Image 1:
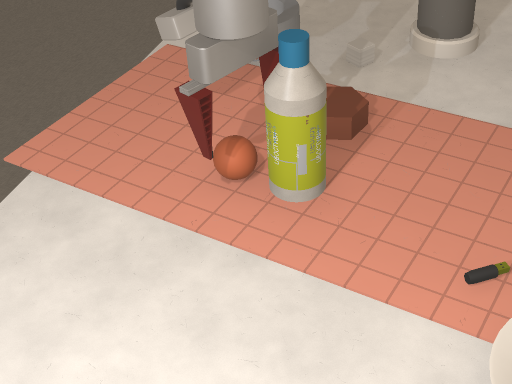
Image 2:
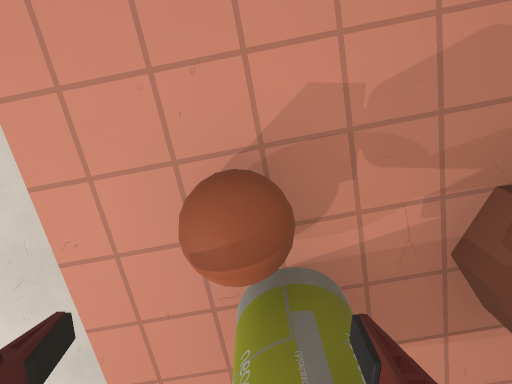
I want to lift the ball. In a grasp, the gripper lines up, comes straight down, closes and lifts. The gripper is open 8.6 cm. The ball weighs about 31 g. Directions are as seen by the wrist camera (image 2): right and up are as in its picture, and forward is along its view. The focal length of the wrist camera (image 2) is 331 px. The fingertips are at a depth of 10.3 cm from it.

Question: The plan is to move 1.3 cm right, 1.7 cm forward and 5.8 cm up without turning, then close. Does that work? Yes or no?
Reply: No
